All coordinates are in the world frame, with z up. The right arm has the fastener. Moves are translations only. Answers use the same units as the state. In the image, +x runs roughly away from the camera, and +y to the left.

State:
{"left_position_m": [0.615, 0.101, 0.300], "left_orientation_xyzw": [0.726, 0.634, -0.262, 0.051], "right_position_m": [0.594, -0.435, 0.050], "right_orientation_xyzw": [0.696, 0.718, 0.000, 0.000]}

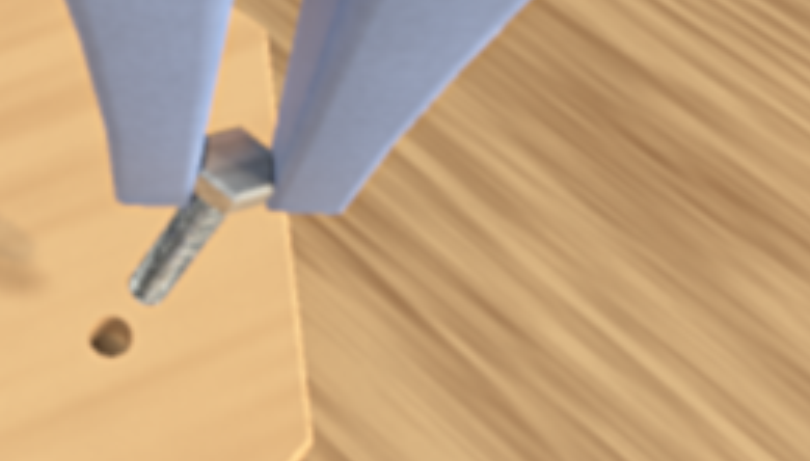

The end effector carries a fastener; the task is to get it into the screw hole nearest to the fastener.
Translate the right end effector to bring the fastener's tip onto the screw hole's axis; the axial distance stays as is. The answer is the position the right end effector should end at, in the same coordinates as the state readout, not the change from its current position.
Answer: [0.592, -0.432, 0.050]
